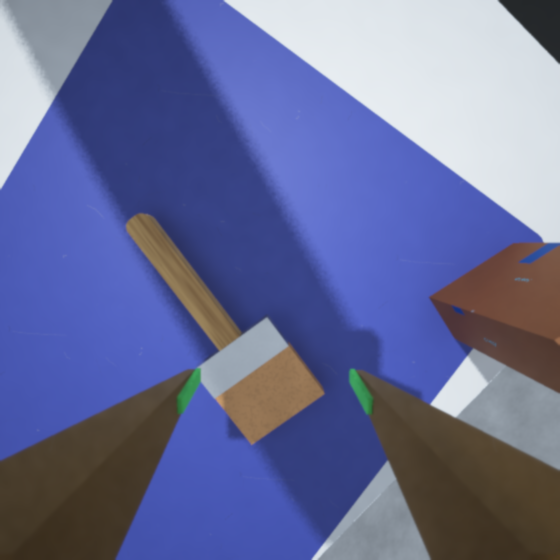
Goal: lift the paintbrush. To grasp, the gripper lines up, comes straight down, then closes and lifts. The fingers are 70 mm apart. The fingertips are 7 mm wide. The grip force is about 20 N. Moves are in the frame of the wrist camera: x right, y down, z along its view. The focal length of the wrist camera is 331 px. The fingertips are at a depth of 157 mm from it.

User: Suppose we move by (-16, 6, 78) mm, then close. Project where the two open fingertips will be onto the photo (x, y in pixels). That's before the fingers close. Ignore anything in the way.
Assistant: (204, 351) and (303, 351)

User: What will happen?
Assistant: The fingers miss it, and close on air.
